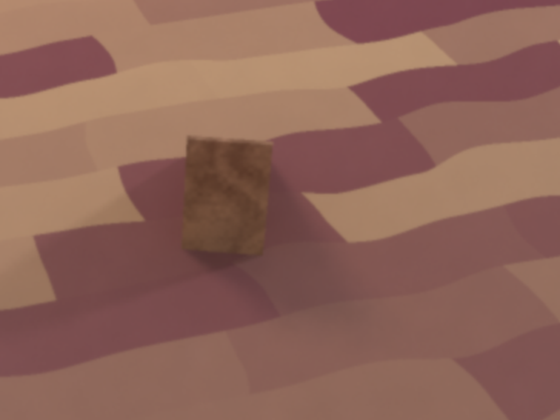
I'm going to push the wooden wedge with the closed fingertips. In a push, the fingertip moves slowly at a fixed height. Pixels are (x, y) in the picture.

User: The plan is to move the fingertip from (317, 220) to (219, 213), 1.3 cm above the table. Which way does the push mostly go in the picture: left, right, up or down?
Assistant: left

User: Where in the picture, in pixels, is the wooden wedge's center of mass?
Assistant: (227, 180)

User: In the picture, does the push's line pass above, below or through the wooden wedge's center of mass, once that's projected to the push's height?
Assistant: Below it

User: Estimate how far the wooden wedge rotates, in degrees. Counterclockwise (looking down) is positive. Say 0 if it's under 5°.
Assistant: -32
